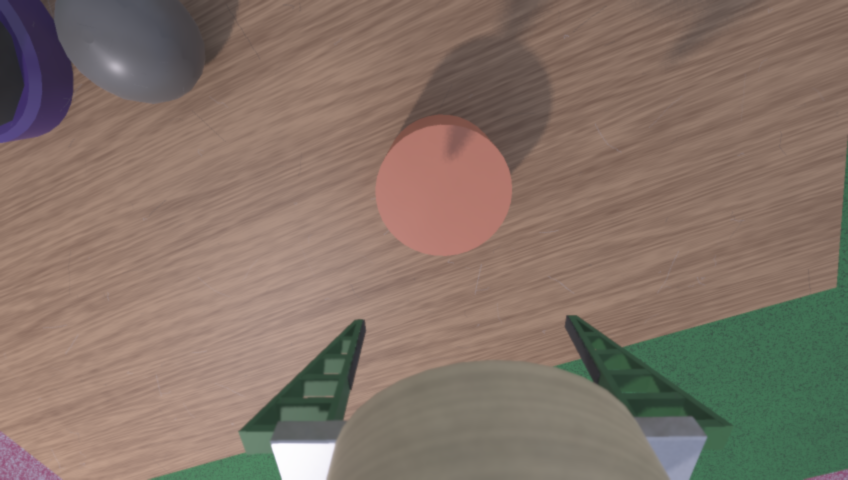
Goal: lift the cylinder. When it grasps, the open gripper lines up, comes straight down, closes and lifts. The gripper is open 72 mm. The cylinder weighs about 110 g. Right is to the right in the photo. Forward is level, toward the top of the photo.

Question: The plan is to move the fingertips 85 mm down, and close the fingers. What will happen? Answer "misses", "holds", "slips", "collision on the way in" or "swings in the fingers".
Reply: slips

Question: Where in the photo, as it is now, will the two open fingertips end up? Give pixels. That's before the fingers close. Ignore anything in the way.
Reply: (390, 231) and (515, 227)

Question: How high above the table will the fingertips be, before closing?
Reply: 10 mm

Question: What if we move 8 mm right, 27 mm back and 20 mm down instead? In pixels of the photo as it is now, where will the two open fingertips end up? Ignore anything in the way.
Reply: (395, 344) and (559, 341)
